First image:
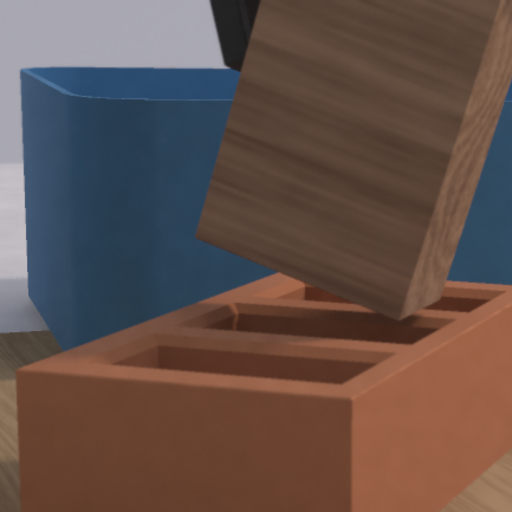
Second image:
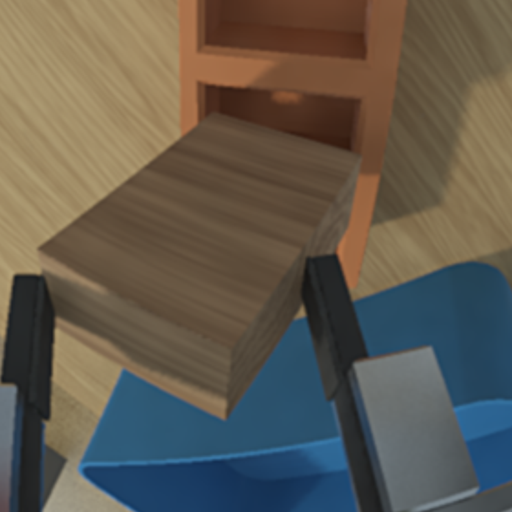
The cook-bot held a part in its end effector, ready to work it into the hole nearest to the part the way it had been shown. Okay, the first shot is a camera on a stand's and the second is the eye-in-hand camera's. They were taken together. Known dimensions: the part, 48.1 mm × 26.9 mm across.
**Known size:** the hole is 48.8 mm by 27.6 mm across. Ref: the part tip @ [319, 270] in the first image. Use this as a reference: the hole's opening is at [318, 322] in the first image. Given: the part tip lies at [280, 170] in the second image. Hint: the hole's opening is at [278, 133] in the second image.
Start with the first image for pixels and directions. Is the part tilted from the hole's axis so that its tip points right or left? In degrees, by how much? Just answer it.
Left, 16°

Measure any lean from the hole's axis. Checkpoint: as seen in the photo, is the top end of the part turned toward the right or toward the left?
right

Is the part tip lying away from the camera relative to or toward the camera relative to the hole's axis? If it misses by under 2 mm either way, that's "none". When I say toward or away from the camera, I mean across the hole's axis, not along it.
Away

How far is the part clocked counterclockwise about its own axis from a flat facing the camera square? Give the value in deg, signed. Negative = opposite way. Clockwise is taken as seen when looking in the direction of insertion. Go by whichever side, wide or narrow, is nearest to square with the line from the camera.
-18

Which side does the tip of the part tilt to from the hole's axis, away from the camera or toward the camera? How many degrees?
Away, 7°

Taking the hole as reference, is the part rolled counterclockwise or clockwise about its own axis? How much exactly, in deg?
Clockwise, 1°
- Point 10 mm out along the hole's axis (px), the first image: [318, 276]
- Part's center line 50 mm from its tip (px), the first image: [386, 48]
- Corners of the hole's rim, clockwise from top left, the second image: [203, 86], [361, 101], [350, 176], [203, 159]
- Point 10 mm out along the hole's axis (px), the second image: [274, 150]
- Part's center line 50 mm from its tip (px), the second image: [193, 269]
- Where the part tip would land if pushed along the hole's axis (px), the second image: [284, 152]
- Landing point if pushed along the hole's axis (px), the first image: [319, 316]

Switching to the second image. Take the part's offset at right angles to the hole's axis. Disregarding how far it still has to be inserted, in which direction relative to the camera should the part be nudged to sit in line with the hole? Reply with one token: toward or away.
toward

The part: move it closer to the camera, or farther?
Closer

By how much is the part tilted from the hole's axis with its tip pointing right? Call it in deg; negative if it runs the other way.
+17

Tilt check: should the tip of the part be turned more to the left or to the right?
left
